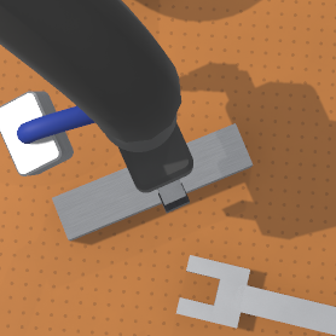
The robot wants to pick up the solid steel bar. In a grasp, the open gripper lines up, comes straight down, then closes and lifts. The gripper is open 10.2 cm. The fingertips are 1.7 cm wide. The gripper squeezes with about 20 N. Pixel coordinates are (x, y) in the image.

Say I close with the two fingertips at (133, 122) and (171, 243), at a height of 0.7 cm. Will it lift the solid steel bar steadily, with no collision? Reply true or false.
true
